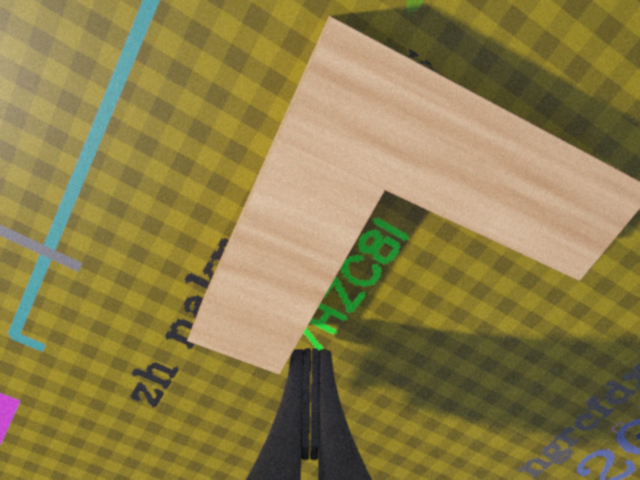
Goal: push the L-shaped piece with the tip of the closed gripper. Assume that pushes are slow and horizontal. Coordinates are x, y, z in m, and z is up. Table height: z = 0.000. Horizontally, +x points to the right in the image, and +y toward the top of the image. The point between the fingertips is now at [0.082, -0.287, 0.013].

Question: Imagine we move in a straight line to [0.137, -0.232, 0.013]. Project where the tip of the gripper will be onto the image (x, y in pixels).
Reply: [537, 173]

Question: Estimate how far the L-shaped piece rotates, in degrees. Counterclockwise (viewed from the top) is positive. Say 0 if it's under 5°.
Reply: 20
